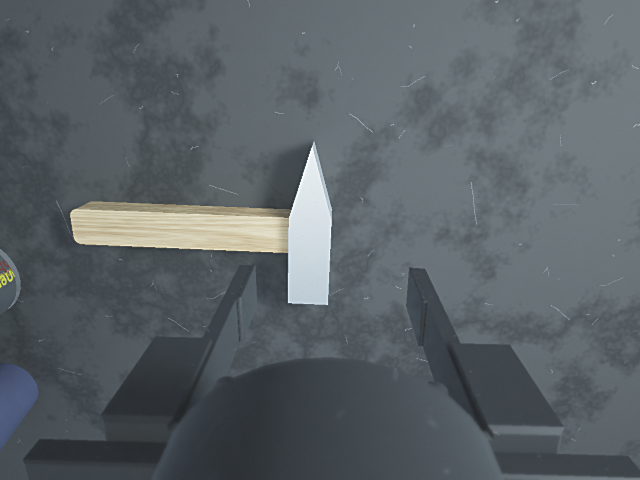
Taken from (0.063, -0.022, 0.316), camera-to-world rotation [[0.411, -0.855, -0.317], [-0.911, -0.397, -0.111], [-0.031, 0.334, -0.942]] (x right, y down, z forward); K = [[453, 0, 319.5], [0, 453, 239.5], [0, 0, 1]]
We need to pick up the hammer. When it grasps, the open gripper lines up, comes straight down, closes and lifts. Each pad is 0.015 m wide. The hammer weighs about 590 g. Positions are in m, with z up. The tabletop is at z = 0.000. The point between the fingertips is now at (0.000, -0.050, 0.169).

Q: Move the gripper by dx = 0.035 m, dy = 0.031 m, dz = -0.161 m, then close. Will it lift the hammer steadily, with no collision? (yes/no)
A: no

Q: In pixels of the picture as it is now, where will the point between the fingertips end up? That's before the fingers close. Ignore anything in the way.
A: (313, 119)

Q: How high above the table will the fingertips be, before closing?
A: 0.008 m

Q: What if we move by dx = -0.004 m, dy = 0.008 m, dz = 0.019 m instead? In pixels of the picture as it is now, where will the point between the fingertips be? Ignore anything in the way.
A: (302, 311)

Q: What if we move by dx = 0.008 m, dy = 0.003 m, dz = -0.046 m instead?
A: (333, 224)
